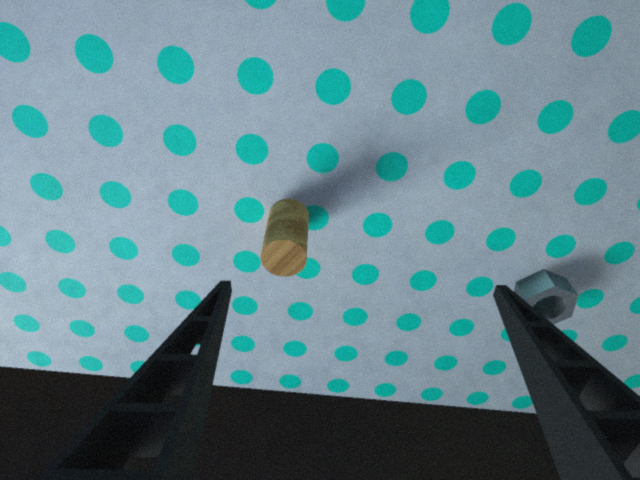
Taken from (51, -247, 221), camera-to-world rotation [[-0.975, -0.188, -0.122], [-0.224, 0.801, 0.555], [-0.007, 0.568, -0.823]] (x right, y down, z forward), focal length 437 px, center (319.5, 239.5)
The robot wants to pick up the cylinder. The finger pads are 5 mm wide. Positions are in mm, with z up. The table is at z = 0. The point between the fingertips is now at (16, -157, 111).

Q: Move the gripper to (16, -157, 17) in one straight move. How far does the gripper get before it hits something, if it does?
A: All the way

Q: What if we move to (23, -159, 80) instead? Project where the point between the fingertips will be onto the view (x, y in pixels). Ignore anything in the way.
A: (341, 228)

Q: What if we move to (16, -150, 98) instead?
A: (355, 278)

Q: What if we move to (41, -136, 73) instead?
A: (286, 254)

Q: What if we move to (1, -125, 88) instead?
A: (373, 315)

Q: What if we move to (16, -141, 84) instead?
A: (346, 273)

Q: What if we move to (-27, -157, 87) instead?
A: (465, 265)

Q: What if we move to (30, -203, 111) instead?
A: (362, 153)
